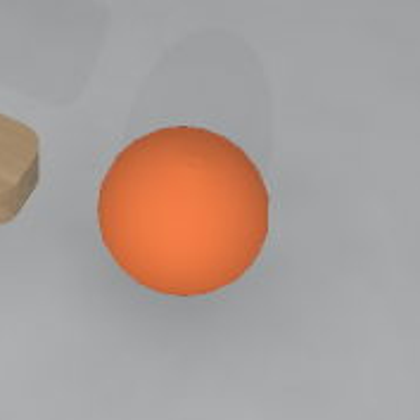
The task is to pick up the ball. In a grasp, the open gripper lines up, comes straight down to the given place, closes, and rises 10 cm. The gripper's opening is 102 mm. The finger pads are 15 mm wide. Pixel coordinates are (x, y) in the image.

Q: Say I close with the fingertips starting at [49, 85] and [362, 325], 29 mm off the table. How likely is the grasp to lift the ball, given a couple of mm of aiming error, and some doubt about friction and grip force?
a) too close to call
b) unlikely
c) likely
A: a
